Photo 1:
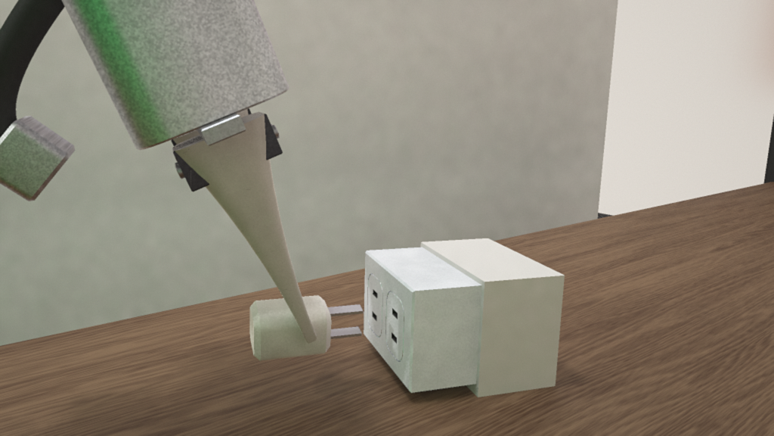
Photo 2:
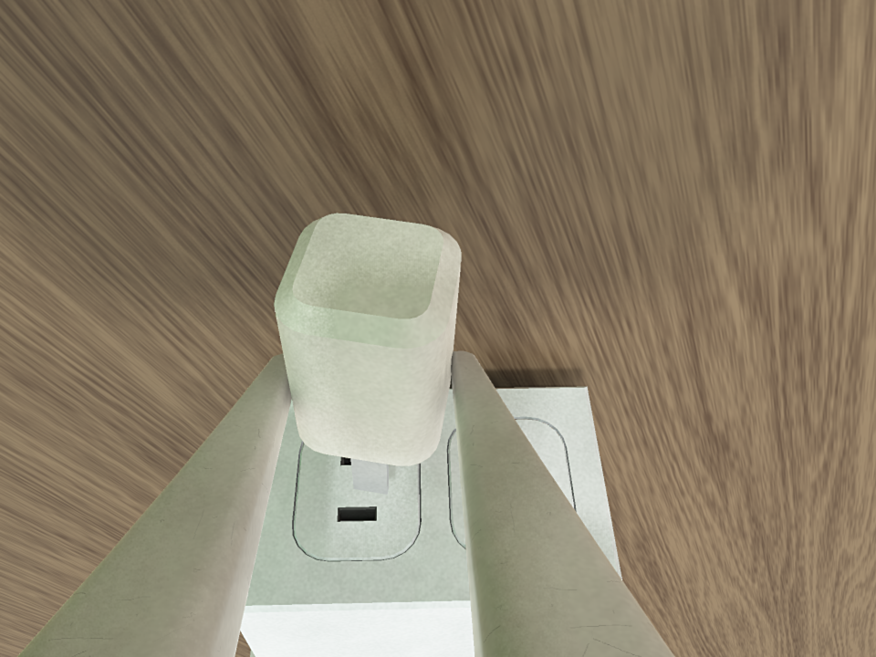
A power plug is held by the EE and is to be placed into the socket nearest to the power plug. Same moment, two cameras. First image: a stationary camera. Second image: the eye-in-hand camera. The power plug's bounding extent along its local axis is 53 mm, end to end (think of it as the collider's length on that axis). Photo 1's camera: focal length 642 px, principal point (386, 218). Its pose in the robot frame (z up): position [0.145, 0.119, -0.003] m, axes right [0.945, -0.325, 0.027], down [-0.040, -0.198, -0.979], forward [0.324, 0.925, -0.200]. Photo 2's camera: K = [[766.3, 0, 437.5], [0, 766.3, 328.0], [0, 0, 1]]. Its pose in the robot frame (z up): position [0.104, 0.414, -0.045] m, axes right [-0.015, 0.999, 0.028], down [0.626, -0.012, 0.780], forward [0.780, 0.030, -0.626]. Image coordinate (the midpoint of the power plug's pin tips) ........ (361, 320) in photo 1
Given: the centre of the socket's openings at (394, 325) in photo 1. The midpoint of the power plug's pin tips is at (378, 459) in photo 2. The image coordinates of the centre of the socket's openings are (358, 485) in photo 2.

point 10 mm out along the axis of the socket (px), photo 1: (375, 327)
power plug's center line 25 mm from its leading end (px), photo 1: (311, 325)
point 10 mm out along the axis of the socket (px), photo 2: (354, 462)
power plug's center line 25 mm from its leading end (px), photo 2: (375, 382)
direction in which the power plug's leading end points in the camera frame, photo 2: [-0.04, 0.64, 0.77]
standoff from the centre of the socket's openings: 15.9 mm
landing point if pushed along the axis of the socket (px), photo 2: (382, 497)
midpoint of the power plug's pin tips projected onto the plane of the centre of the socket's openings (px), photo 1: (391, 317)

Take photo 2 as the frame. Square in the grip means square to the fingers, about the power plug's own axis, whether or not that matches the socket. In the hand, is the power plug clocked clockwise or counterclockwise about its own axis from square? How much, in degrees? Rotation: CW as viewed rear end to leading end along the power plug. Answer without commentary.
10.8° clockwise

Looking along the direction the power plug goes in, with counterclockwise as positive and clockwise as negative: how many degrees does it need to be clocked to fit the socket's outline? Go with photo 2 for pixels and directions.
10.8°

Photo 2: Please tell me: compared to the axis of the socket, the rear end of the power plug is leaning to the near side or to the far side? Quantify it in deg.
0.6° to the far side

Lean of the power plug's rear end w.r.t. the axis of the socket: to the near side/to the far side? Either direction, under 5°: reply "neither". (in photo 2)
neither

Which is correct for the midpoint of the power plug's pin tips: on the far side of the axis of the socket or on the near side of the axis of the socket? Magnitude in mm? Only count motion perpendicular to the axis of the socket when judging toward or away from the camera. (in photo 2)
3.4 mm to the near side

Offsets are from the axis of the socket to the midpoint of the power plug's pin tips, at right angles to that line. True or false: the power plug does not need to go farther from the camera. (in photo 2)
False

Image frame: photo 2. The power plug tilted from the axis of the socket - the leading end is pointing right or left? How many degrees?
1.5° left

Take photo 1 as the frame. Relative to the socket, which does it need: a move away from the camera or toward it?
toward
